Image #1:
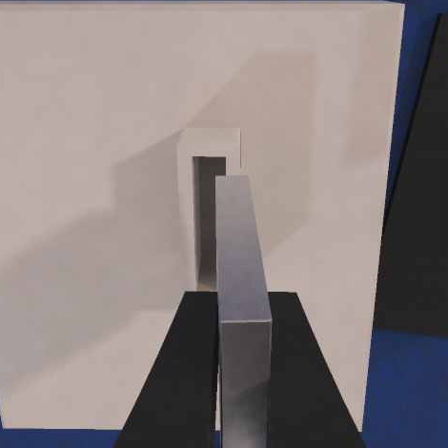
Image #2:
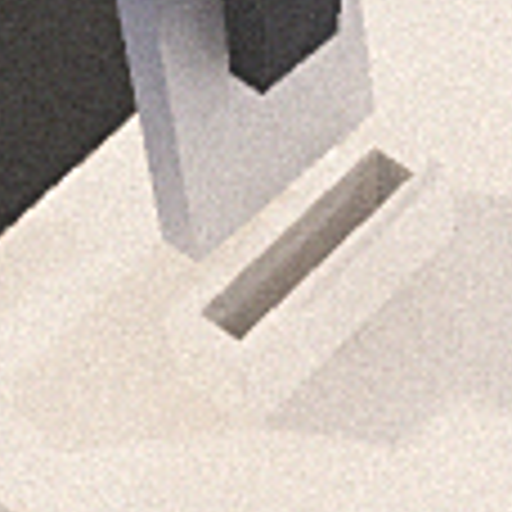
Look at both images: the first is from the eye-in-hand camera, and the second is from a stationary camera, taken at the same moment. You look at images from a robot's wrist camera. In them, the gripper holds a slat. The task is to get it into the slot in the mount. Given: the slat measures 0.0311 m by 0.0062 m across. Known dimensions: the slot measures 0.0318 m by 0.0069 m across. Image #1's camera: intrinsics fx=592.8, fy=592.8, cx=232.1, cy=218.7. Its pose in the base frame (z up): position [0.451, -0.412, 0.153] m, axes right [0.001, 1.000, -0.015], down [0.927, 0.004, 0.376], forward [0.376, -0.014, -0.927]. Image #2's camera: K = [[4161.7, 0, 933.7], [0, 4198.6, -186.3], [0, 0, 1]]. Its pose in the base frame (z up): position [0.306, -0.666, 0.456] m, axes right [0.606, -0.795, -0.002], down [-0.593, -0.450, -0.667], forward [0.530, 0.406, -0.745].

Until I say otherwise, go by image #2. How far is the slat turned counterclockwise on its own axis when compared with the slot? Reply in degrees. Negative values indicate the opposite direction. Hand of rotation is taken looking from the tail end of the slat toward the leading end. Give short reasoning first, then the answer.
Across its leading end, its midline runs from (180, 252) to (357, 101)
Matched to the slot, that would run from (180, 252) to (357, 101)
So it's rolled about 0°
Final answer: 0
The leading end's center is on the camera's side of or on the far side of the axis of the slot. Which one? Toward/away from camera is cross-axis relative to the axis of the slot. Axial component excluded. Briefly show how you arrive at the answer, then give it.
Image #2: leading end at (270, 175), slot at (307, 242)
Image #1: leading end at (231, 247), slot at (210, 228)
Let g be the gap along the axis, d the offset away from image #2's camera, and s the offset to the right in image #2
s ≈ -2.9 mm
In image #2 it looks 8.8 mm out along the axis: 0.6 g + 0.8 d = 8.8
In image #1 it looks 4.8 mm across the axis (right is positive): 0.86 d - 0.51 s = 4.8
Solving: g = 9.5 mm, d = 3.9 mm
Final answer: Far side
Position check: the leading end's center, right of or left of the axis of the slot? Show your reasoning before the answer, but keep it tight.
Leading end at (270, 175), slot at (307, 242)
Gap along the axis ≈ 9.6 mm
Pushed straight in, it lands at (280, 222)
Its miss has a component of 23.5 px left
Scale that way ≈ 8.17 px/mm
Offset = 23.5 / 8.17 = 2.9 mm
Final answer: Left
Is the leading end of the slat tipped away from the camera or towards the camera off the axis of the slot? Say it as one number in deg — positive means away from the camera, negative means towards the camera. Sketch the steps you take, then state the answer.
If it were straight, the slat would be seen about 38° from end-on
It's seen about 43° from end-on
Its tail end leans 43 - 38 = 5° away from the camera, so its leading end points towards the camera
Final answer: -5
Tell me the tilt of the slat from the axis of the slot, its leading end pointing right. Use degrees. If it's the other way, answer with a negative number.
-1
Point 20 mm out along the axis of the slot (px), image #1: (204, 271)
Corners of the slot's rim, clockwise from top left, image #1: (191, 156), (225, 156), (226, 293), (195, 293)
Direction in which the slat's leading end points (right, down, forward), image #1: [-0.04, -0.44, 0.90]
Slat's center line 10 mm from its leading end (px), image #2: (261, 119)
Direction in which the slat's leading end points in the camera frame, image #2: [0.00, 0.73, 0.68]
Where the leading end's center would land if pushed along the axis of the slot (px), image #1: (232, 229)
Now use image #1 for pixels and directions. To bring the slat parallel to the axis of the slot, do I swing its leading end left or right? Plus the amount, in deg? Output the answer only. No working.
Right, 3°
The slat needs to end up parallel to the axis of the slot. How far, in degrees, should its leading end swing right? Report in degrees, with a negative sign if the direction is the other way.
+3
